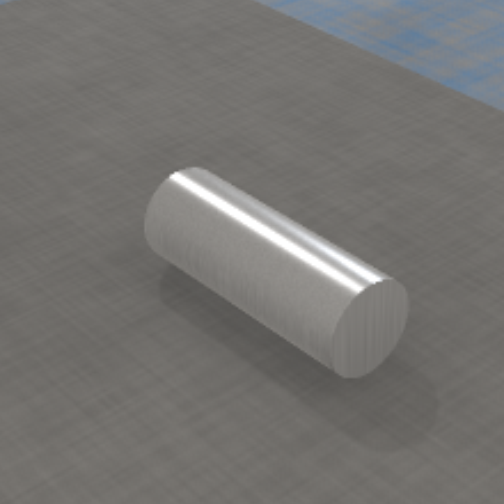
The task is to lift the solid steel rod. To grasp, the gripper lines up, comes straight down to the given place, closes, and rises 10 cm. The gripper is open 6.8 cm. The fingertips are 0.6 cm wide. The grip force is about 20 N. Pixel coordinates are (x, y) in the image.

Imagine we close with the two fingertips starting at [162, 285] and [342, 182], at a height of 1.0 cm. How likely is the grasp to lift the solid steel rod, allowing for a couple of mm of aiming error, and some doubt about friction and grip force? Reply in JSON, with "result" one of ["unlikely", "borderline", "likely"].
{"result": "likely"}
